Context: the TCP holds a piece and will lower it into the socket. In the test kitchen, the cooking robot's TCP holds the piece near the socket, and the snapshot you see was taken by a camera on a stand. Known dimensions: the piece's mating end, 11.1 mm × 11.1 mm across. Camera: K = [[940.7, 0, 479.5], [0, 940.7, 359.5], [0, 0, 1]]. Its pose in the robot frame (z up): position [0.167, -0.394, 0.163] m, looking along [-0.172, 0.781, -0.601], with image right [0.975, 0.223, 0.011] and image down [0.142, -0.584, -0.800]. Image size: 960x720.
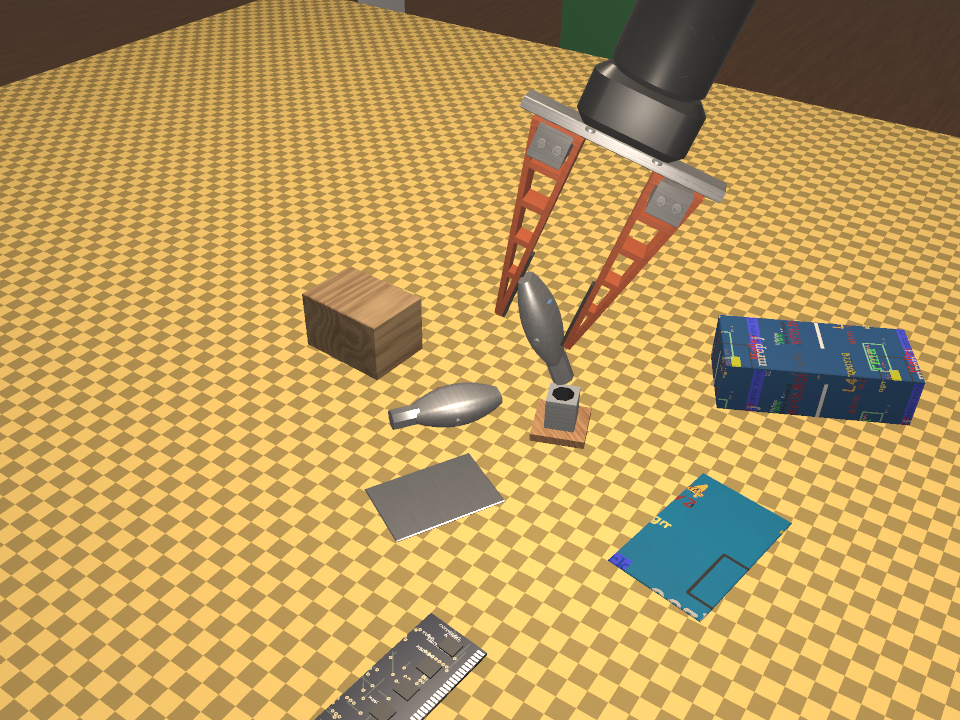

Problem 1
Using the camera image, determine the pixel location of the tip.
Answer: x=563, y=379

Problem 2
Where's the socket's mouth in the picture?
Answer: x=563, y=393

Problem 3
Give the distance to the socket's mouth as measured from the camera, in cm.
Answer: 52.0 cm

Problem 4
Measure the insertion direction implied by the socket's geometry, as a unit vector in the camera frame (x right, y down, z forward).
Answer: [-0.01, 0.80, 0.60]

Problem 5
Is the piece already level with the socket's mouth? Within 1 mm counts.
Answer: No

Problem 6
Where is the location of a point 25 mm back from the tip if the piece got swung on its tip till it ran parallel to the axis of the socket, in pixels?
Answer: x=566, y=341

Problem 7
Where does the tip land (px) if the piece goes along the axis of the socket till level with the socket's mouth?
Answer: x=562, y=396

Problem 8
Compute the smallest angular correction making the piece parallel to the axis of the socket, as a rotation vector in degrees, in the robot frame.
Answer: [1, 22, 0]

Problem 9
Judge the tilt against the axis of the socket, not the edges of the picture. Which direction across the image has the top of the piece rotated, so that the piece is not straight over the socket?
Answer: Left

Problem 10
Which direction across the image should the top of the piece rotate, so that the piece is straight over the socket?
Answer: Right

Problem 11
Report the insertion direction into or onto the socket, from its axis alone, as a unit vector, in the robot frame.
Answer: [0.00, 0.00, -1.00]

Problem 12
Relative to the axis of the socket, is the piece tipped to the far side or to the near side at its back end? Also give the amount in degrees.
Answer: 4° to the far side

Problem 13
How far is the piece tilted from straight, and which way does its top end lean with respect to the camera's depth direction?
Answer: 4 degrees, top end away from the camera
